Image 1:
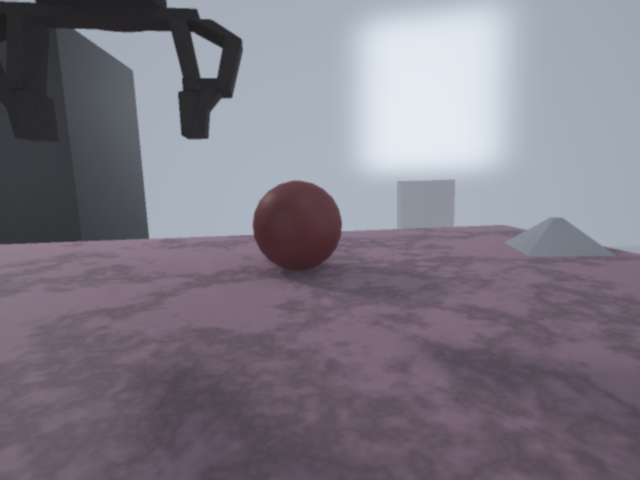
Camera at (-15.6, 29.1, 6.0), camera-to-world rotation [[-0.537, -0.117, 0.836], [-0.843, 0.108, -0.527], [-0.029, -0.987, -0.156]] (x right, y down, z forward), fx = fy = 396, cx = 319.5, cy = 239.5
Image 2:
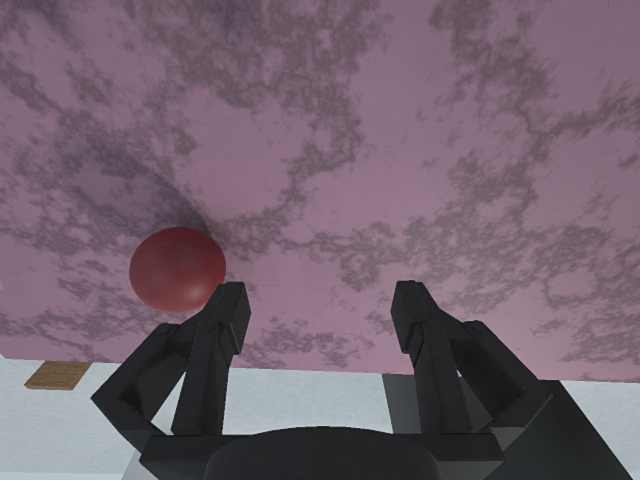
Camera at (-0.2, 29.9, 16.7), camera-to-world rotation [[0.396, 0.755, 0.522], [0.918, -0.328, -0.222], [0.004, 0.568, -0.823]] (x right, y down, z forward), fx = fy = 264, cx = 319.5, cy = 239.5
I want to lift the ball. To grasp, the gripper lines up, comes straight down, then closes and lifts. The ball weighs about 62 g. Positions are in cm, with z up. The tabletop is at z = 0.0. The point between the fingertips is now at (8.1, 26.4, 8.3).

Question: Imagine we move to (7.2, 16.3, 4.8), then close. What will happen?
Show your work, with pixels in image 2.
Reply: Open fingertips: (116, 292) and (220, 292)
Their height above the table: 4.8 cm
Way in: clear.
The fingers overlap it by 1.0 cm from their tips.
They meet a corner or a slope.
That's too steep for friction to hold.
Answer: It slips out of the fingers as they lift.

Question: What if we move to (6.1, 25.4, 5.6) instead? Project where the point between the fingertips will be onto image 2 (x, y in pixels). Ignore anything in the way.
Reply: (287, 239)

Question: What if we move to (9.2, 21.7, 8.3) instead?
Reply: (245, 337)

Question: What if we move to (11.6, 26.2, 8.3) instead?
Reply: (343, 341)

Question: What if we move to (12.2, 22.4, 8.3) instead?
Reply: (283, 363)
